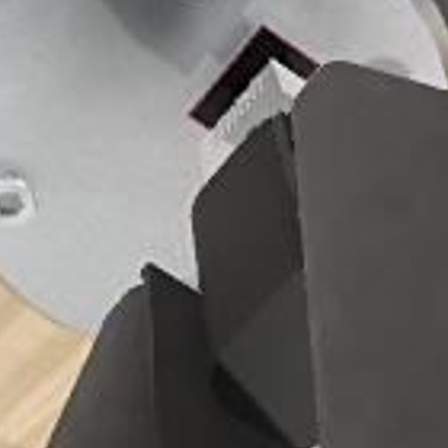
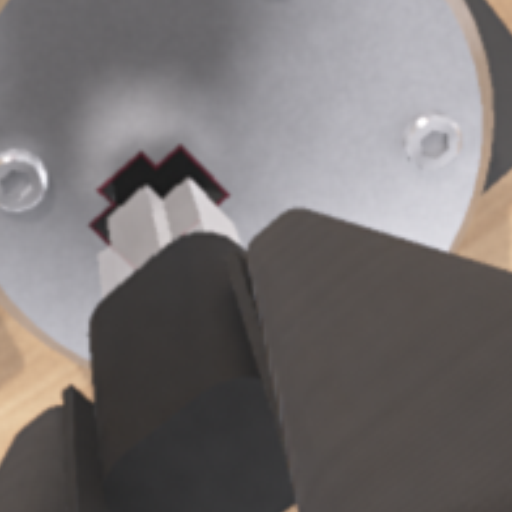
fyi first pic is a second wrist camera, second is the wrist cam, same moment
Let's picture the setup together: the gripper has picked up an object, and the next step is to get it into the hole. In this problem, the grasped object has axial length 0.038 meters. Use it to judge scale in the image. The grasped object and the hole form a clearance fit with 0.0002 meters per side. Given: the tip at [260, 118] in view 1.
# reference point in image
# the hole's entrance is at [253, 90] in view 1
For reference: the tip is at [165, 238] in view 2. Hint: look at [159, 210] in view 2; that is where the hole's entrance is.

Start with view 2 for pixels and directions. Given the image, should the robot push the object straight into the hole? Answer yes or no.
Yes. It's lined up and straight, so guide it straight in.
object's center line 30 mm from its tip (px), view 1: [305, 291]
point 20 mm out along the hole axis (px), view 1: [278, 184]
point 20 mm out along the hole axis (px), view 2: [180, 303]
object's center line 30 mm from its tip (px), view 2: [204, 410]
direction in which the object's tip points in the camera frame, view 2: [-0.02, -0.40, 0.92]
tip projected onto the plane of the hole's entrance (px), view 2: [158, 209]
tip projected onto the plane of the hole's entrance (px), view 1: [253, 90]

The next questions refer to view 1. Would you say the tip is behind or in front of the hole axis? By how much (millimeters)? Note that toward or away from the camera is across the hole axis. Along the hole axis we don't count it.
0.0 mm
